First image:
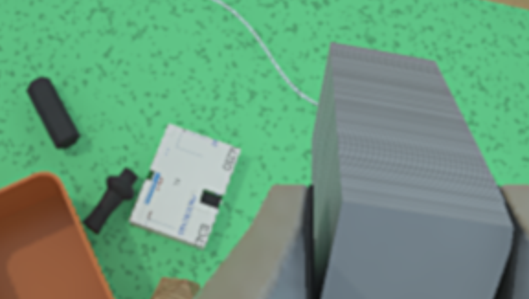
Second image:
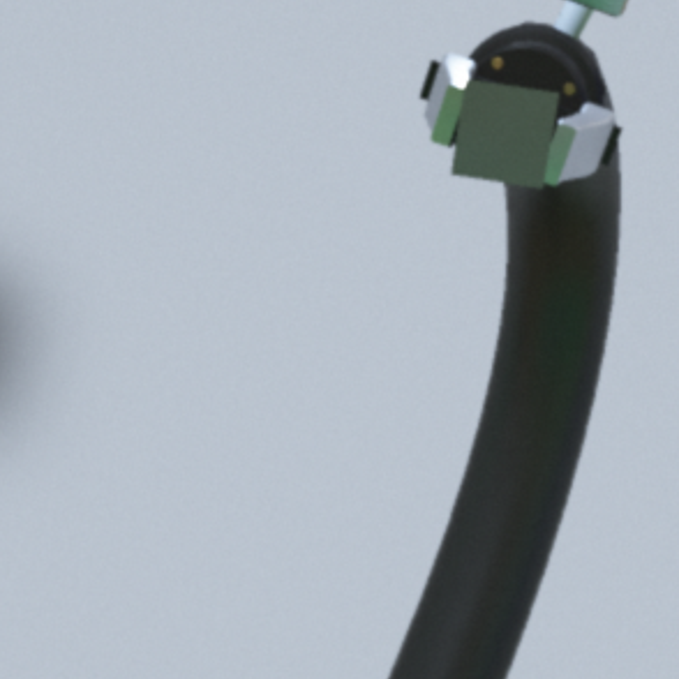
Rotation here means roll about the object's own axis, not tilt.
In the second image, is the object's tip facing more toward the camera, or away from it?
Toward
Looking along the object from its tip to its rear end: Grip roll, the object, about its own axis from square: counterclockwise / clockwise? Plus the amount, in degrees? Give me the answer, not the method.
11° counterclockwise
